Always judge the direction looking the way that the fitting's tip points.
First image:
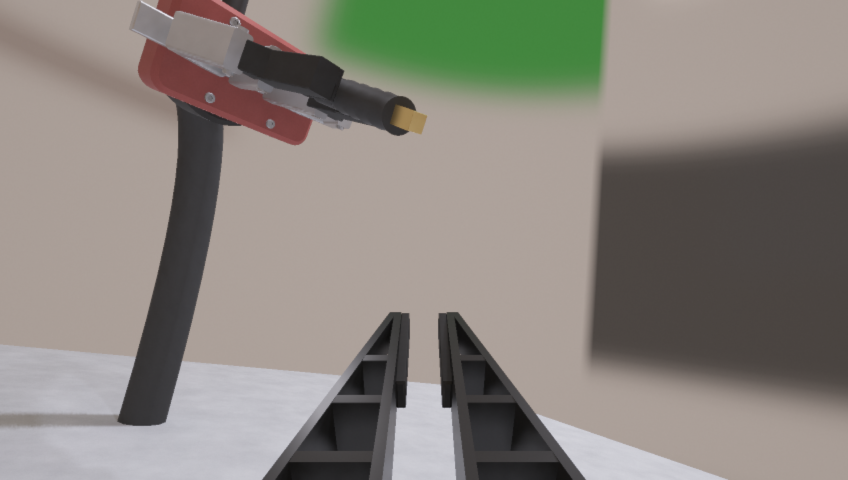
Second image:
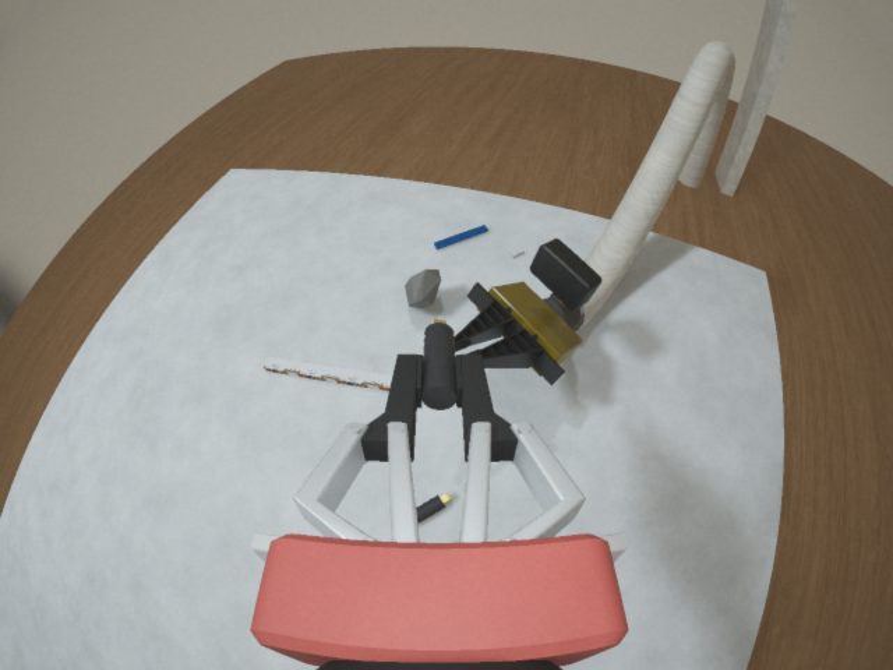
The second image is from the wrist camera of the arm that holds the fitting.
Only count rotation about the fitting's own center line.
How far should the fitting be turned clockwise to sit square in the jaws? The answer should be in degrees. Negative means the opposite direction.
-9.8

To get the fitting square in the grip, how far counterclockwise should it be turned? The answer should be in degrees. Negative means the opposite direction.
9.8
